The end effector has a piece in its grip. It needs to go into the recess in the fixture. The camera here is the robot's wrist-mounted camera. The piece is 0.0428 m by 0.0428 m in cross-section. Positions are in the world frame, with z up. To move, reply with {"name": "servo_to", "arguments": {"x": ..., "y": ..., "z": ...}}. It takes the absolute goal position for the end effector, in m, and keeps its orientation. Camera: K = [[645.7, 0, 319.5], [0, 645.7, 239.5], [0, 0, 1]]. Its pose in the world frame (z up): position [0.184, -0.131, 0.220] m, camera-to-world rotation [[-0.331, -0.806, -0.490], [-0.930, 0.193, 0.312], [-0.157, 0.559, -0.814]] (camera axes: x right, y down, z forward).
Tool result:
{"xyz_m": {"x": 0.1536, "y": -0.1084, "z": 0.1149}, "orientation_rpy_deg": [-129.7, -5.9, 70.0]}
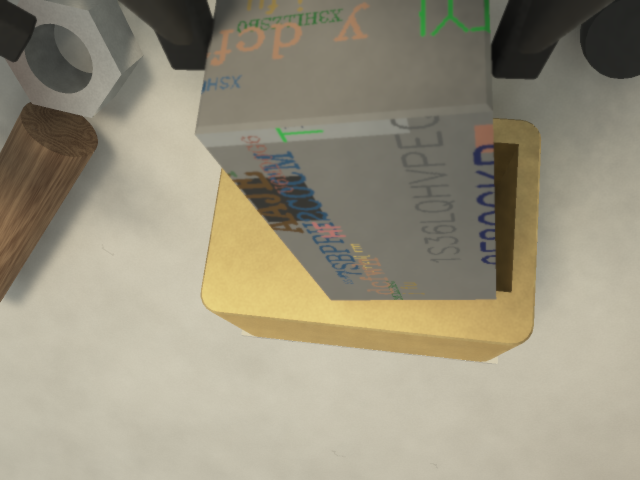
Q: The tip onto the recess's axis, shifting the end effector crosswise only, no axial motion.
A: {"name": "servo_to", "arguments": {"x": 0.1559, "y": -0.1161, "z": 0.1094}}
